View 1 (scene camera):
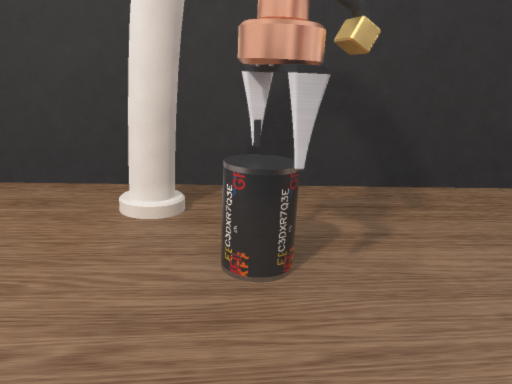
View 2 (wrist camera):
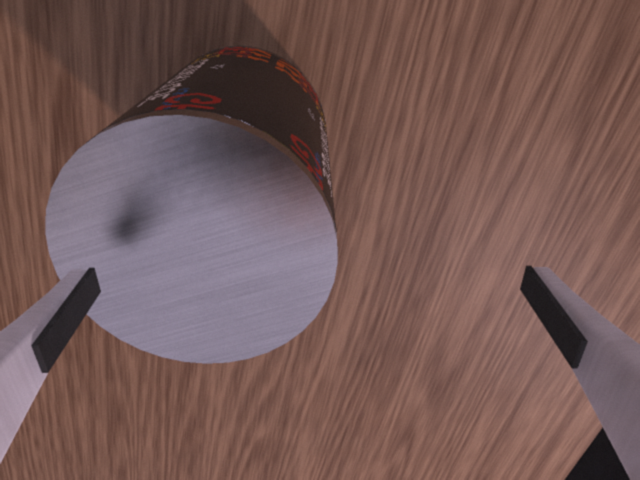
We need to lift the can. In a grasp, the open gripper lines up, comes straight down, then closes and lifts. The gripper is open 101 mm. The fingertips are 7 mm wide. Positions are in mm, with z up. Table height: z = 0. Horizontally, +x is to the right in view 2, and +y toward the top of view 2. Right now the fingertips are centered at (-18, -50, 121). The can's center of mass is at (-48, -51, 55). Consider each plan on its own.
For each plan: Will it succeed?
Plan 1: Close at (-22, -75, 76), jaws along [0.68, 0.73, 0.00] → No
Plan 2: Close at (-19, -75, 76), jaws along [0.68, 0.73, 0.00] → No
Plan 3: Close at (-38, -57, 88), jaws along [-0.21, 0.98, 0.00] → Yes
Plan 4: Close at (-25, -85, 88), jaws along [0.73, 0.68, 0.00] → No
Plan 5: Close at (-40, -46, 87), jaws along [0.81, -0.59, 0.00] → Yes
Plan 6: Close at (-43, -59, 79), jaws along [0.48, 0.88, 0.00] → Yes
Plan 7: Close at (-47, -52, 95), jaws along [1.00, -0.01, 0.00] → Yes
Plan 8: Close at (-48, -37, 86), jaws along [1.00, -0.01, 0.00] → Yes
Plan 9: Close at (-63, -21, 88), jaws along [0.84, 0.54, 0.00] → No
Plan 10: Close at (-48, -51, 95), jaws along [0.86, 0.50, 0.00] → Yes
